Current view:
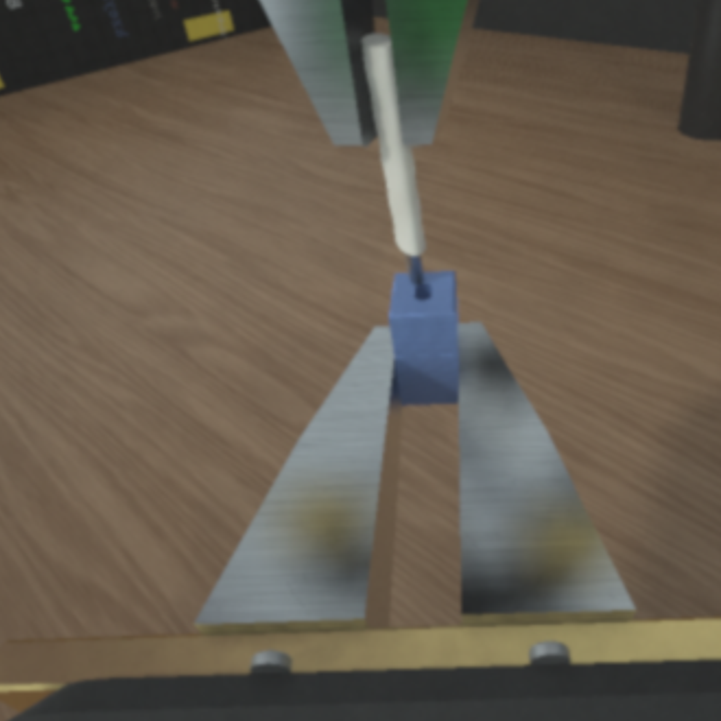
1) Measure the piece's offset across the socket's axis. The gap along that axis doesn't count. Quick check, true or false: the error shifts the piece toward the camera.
False

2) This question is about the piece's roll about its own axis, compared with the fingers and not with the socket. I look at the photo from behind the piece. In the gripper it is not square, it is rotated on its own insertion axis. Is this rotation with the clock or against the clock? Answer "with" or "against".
against

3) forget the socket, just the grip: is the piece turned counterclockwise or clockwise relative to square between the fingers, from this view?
counterclockwise

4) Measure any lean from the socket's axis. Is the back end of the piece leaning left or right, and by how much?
Left, 2°

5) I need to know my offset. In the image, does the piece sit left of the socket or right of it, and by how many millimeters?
Left of it, 1.1 mm
